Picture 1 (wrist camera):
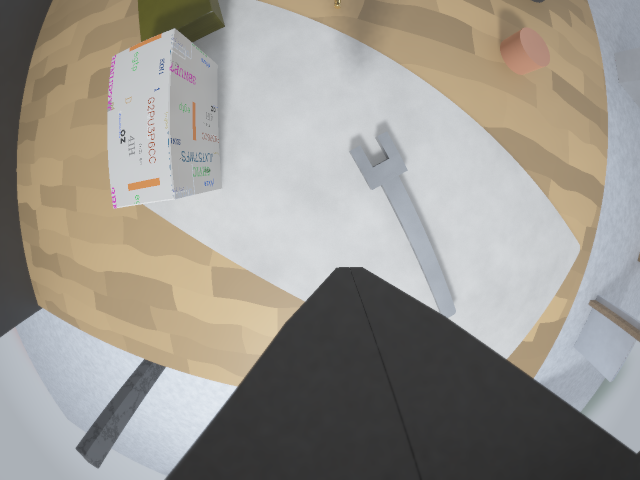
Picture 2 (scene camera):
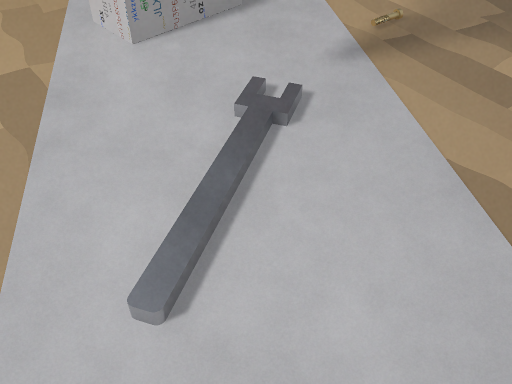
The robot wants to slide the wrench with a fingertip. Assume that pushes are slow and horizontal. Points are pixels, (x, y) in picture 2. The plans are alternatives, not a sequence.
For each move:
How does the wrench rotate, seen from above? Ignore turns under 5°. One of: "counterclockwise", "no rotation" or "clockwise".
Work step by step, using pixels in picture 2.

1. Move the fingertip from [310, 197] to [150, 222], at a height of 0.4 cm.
Center of mass: [232, 162]
Looking along the push, its line passes 3.8 cm left of the center of mass.
Pushing on the left turns it clockwise.
Answer: clockwise

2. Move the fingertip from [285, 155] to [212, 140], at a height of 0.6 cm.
Center of mass: [232, 162]
Looking along the push, its line passes 1.6 cm right of the center of mass.
Pushing on the right turns it counterclockwise.
Answer: counterclockwise
